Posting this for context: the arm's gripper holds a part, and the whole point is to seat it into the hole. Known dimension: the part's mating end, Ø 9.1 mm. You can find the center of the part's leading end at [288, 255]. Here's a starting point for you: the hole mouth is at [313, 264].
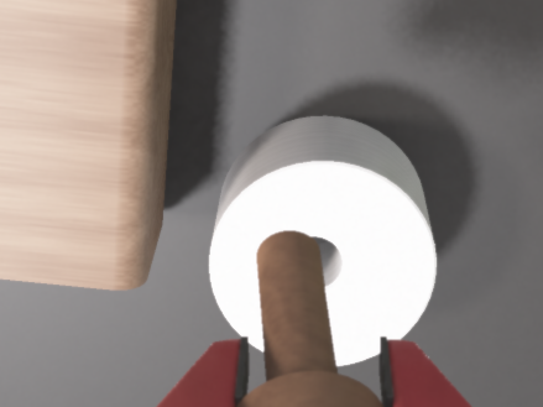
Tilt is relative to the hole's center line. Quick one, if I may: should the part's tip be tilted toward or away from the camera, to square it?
Away

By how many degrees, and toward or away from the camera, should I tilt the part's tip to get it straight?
14 degrees, away from the camera.

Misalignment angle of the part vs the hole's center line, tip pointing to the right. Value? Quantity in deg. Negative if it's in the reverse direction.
-5

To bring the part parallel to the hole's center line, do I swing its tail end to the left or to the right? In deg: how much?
5 degrees left

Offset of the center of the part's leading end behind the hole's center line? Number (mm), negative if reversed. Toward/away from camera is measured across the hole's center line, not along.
-18

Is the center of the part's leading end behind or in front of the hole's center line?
in front
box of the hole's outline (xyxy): [284, 237, 342, 290]
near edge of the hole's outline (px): [314, 237]
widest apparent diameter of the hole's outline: 58 px
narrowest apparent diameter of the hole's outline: 53 px
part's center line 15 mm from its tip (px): [296, 326]
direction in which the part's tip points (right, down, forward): [-0.09, -0.65, 0.76]
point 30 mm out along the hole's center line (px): [313, 347]
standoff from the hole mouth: 37 mm
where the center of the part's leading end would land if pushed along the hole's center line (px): [292, 163]
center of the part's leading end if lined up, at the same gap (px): [313, 370]
